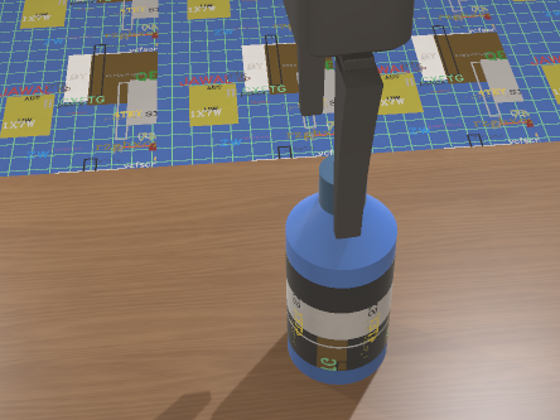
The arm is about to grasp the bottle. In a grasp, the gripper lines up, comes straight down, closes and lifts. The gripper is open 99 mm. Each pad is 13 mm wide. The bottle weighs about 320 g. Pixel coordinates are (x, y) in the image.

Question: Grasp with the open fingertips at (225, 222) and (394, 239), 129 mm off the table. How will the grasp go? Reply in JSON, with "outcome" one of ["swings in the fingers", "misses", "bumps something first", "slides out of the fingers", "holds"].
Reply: {"outcome": "slides out of the fingers"}
